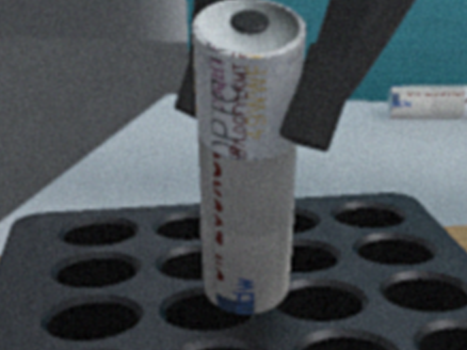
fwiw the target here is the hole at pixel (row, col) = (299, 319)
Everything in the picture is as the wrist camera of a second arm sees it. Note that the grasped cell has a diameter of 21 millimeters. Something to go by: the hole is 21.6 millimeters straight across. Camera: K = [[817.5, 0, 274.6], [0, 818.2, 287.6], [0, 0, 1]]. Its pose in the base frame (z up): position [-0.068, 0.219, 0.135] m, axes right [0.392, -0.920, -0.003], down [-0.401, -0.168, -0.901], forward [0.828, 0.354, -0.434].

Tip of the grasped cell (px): (246, 283)
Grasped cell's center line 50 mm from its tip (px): (248, 115)
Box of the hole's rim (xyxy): [276, 280, 362, 319]
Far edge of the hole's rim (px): (318, 280)
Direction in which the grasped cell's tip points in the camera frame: [-0.03, 0.68, 0.73]
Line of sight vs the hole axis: 64°
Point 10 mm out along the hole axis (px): (320, 262)
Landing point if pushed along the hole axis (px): (246, 298)
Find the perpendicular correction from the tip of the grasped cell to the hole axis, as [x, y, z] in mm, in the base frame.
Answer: [7.0, -16.9, 0.0]
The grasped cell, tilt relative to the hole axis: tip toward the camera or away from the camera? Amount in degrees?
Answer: Away, 21°
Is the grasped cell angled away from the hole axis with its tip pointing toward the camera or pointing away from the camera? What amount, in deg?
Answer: Away, 21°
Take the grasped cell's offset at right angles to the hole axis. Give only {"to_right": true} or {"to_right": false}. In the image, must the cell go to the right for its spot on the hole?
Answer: {"to_right": true}
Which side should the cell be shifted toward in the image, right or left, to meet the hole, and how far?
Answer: Right, 18.3 mm
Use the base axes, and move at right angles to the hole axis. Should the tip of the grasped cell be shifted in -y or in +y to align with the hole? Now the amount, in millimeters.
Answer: -y, 16.9 mm
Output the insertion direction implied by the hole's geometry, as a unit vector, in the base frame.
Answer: [0.00, 0.00, -1.00]
